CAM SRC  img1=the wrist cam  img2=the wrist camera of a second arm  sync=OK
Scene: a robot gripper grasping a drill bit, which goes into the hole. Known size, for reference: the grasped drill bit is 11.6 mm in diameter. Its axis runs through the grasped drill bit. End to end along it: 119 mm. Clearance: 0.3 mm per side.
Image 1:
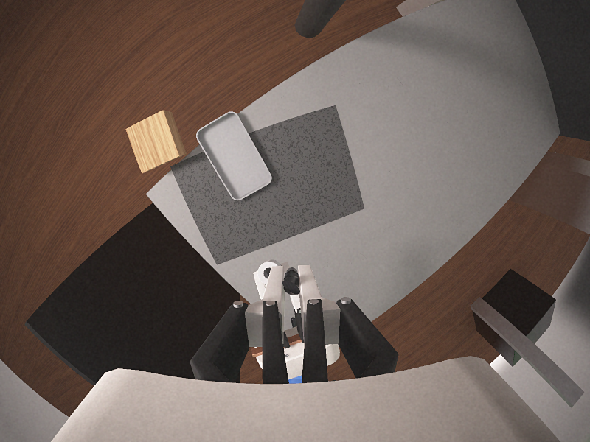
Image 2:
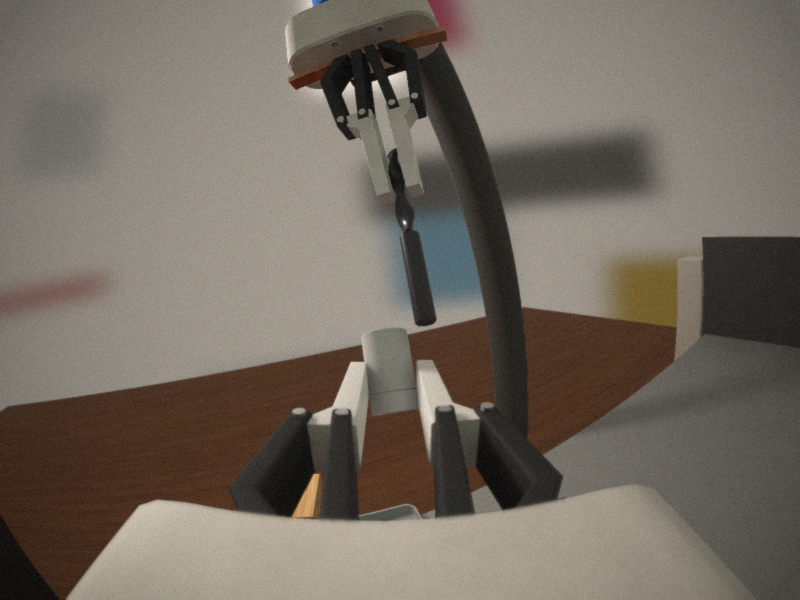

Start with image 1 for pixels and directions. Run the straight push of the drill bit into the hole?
No. Swing the drill bit's tail end 2 degrees down in the image, pivoting on its leading end. Shift the drill bit 23 mm left and 1 mm down in the image. Then slide it straight in.
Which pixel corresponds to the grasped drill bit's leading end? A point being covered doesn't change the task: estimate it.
[291, 273]
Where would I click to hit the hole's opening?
[269, 273]
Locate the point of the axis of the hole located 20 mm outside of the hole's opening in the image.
[267, 275]
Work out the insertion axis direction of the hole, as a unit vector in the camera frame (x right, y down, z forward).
[-0.02, 0.10, 1.00]
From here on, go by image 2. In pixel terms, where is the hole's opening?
[384, 333]
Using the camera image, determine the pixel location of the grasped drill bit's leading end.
[426, 323]
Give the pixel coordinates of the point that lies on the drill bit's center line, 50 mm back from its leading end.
[410, 239]
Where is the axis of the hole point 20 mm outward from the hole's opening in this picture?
[378, 298]
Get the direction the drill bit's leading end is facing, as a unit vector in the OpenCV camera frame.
[0.15, 0.92, -0.35]
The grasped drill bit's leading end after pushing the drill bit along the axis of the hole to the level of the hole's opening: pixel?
[426, 324]
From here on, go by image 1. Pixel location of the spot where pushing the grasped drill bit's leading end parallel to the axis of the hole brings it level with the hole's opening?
[291, 273]
